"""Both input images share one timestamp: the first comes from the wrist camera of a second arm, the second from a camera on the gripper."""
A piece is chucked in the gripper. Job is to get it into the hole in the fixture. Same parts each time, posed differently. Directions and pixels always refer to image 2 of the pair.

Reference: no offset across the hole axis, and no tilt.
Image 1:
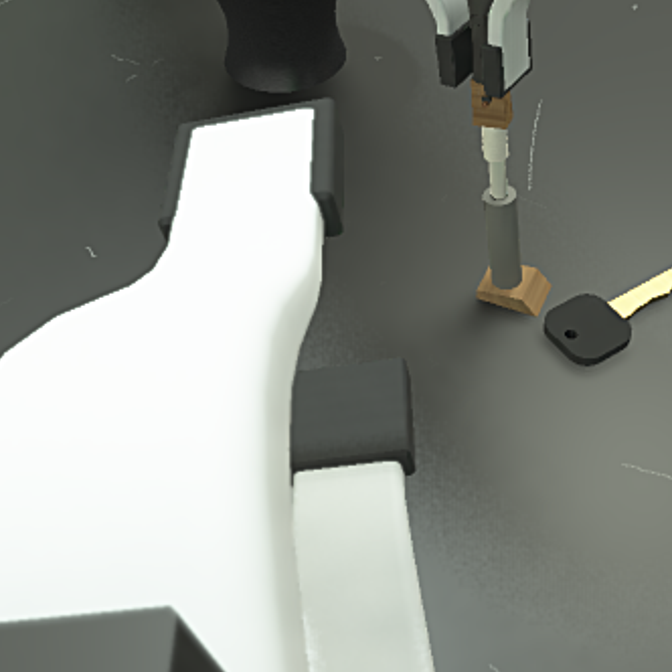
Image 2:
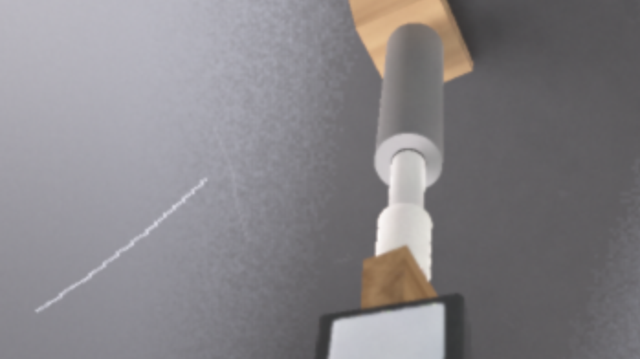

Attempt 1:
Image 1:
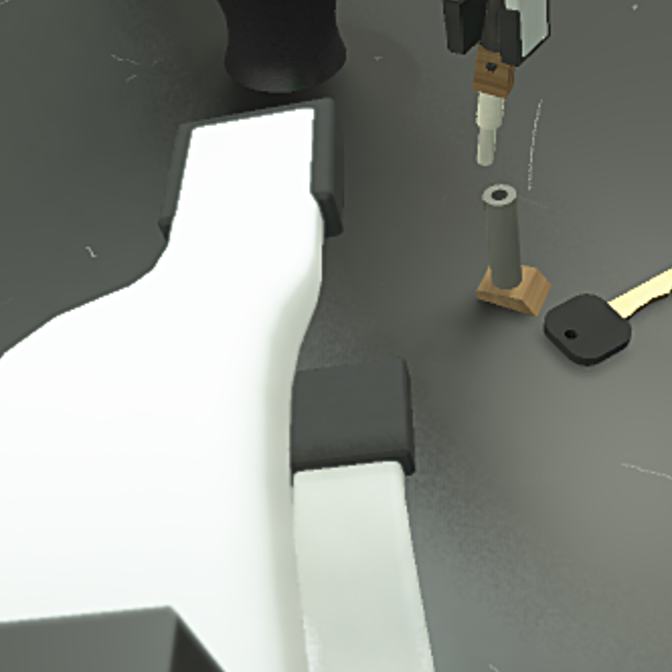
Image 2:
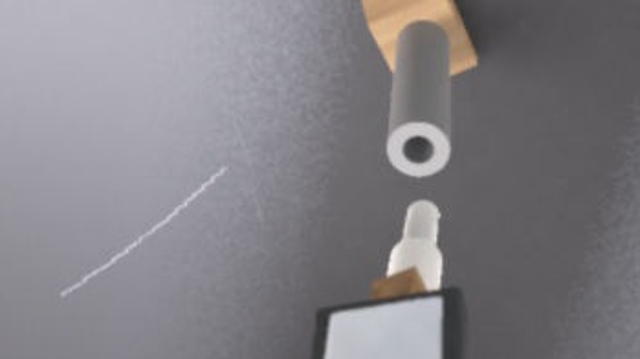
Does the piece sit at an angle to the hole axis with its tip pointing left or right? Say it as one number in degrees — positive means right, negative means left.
3

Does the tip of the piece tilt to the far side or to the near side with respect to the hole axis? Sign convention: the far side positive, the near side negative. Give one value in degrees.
10
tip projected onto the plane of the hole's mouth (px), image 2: (424, 171)
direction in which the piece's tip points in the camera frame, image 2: [0.04, -0.58, 0.82]

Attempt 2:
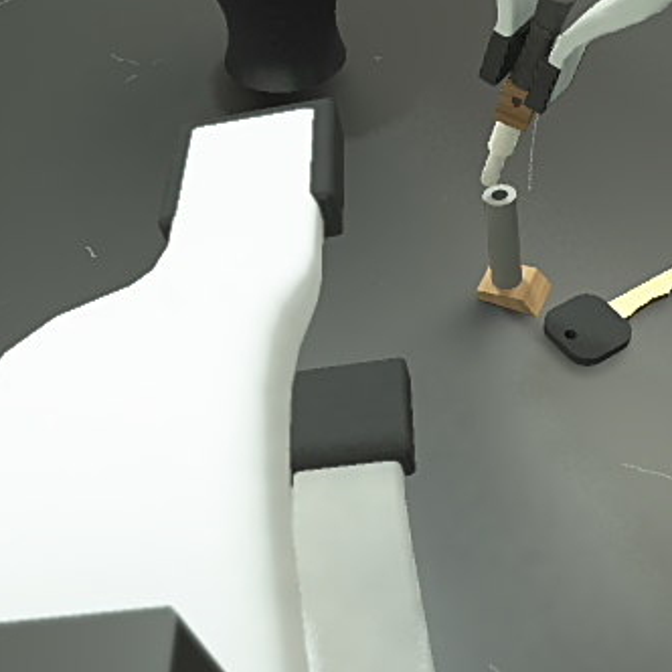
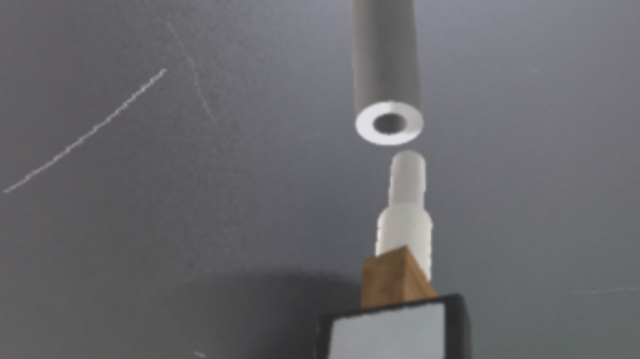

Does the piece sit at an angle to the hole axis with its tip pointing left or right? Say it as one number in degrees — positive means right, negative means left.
4

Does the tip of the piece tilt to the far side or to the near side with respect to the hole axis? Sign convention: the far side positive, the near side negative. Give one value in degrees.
21
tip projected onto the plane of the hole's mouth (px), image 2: (406, 130)
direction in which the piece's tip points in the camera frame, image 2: [0.00, -0.71, 0.70]
